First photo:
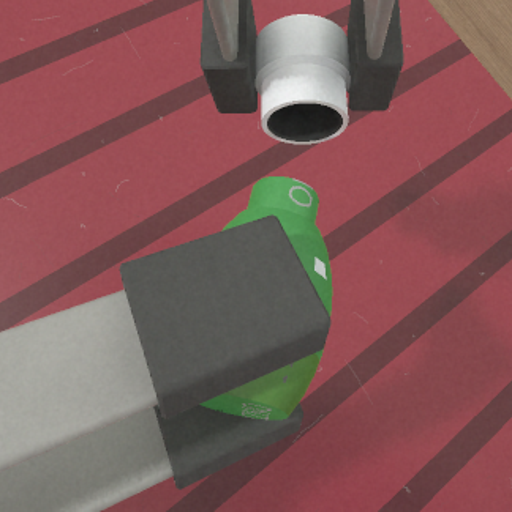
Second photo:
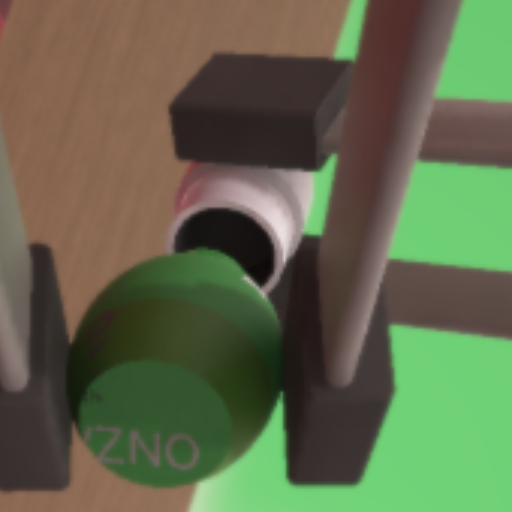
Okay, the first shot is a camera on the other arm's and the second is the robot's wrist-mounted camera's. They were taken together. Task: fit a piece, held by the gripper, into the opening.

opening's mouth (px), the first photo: (305,123)
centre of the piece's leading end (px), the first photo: (286,193)
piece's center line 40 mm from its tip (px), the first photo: (240,393)
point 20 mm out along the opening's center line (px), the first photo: (308,204)
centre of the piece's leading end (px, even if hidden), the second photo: (205,293)
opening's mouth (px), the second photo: (224,254)
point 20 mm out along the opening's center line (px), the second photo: (197,326)
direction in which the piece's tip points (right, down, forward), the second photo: [0.14, -0.57, 0.81]
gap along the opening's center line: 17.8 mm
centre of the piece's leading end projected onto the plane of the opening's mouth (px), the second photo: (229,230)
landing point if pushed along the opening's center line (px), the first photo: (284,121)
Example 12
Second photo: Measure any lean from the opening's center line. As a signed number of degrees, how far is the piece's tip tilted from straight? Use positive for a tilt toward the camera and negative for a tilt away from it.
-13°
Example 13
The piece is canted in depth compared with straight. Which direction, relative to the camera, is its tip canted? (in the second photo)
Away from the camera
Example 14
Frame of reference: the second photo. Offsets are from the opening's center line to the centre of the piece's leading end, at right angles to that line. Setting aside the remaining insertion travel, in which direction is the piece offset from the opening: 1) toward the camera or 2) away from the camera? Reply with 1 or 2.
1
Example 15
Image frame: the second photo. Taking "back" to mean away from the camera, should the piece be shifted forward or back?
back
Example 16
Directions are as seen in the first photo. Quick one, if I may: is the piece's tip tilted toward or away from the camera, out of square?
Away
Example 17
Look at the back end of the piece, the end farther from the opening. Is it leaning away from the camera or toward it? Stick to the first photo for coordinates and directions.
Toward it
